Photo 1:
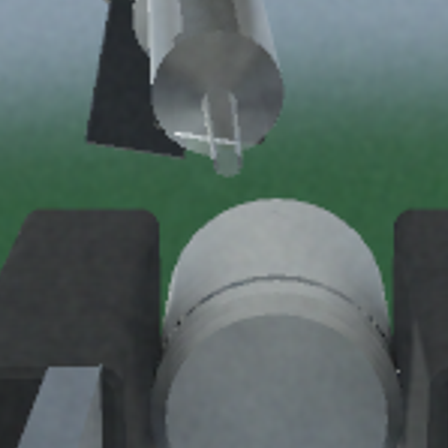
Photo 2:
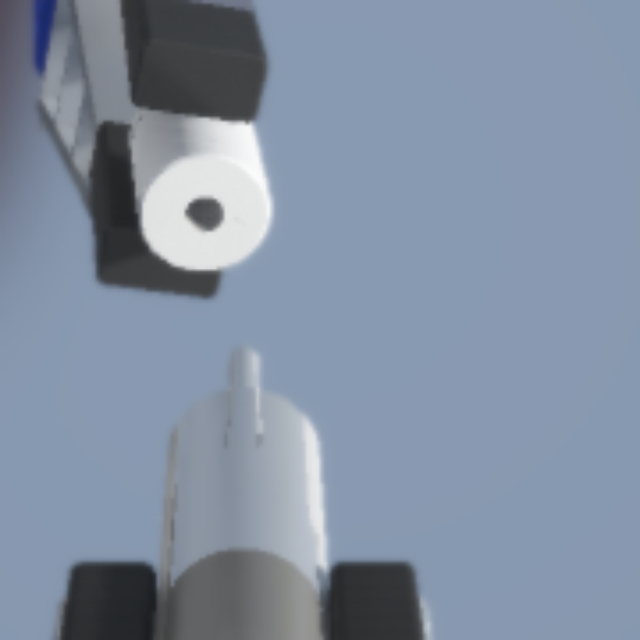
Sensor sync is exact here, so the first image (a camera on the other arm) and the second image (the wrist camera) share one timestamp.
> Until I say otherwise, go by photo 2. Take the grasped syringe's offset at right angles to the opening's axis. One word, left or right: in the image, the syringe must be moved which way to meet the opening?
left

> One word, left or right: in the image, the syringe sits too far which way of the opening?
right

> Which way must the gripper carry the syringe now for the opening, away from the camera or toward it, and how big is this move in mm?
Away from the camera, 5 mm.

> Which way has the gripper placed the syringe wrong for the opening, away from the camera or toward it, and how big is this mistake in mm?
Toward the camera, 5 mm.

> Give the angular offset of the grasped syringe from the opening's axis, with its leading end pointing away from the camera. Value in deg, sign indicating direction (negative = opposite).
6.3

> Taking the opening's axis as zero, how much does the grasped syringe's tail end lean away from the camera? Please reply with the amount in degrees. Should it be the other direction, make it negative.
-6.3

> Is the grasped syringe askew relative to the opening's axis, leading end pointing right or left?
Right

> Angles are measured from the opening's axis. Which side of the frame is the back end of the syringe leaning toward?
Left
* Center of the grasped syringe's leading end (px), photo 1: (227, 163)
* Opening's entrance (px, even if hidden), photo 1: (276, 301)
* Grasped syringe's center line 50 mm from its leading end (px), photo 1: (207, 19)
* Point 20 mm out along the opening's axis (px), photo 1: (276, 227)
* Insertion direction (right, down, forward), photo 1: [0.00, 0.22, -0.98]
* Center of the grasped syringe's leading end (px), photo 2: (243, 357)
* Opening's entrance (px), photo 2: (204, 214)
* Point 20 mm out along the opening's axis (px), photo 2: (217, 293)
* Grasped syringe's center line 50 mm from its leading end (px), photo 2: (242, 622)
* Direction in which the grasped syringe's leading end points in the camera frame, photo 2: [-0.03, -0.37, 0.93]
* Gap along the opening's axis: 42 mm
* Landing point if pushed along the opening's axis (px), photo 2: (211, 180)
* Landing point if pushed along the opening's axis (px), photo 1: (214, 300)
